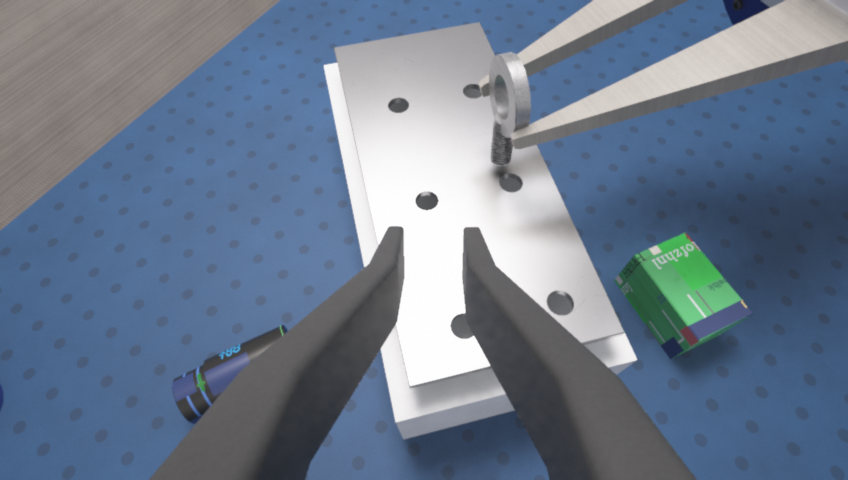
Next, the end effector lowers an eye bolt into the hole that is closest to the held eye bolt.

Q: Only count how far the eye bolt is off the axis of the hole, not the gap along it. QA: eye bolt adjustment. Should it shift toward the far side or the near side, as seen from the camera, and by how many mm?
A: Near side, 7 mm
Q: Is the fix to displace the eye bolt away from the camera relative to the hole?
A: No
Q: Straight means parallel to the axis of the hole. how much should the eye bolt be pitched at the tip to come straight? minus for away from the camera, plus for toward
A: -4°
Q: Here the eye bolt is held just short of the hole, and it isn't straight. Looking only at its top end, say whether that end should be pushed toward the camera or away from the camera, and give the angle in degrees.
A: Toward the camera, 4°
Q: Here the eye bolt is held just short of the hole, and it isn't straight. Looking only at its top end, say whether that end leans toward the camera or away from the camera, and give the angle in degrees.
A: Away from the camera, 4°
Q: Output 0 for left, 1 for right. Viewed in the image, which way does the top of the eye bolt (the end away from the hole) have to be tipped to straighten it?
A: 1
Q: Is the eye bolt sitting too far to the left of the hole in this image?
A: Yes
